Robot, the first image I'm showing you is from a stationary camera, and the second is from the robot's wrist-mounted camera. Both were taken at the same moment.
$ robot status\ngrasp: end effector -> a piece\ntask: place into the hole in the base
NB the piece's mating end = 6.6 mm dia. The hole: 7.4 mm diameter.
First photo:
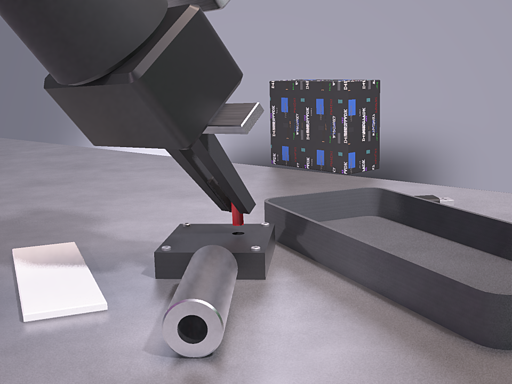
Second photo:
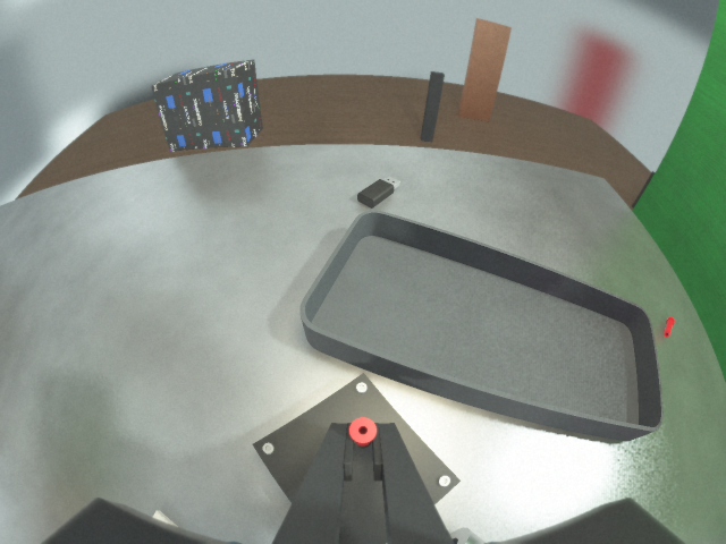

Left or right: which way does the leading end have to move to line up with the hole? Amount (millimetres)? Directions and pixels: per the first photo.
Left, 0.1 mm
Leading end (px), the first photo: x=238, y=224
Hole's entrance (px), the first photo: x=238, y=233
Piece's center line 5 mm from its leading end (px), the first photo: x=237, y=216
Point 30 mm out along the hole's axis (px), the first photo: x=236, y=183
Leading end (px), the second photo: x=363, y=438
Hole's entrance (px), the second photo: x=362, y=440
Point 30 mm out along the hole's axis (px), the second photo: x=366, y=429
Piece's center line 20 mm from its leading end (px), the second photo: x=363, y=431
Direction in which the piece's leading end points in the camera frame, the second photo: [0.00, 0.63, 0.77]
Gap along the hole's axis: 5.3 mm
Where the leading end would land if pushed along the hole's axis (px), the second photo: x=362, y=439
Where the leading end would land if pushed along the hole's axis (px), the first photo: x=238, y=233
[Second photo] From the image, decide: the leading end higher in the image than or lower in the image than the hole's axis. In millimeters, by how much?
Higher, 0.2 mm
